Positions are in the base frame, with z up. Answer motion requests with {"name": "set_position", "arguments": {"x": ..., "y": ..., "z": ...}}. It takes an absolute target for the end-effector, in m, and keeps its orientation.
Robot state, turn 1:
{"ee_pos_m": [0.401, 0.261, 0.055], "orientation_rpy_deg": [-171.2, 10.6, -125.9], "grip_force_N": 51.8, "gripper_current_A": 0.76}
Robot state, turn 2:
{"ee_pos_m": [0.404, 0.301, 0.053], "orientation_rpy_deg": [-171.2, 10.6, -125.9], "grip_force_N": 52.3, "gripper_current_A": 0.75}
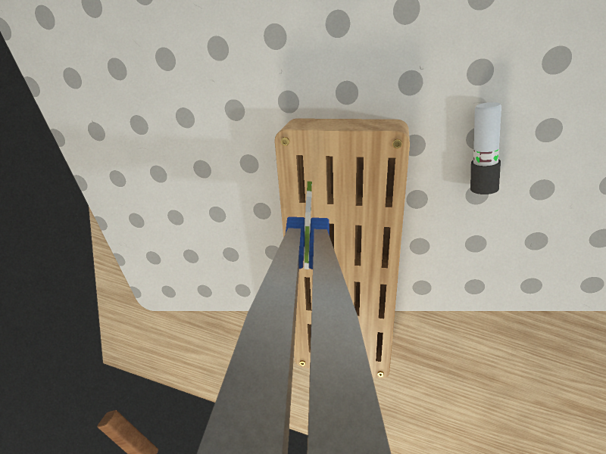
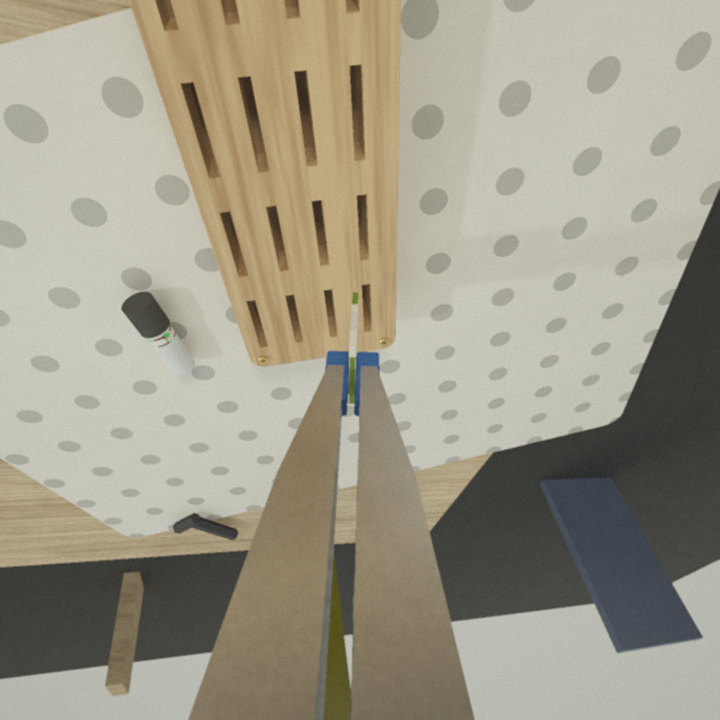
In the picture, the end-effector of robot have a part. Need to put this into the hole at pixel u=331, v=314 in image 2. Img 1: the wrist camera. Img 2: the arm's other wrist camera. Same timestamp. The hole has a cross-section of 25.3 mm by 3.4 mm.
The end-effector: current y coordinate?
0.301

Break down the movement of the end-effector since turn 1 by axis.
[0.003, 0.040, -0.002]

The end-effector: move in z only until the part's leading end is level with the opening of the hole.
{"name": "set_position", "arguments": {"x": 0.404, "y": 0.301, "z": 0.041}}
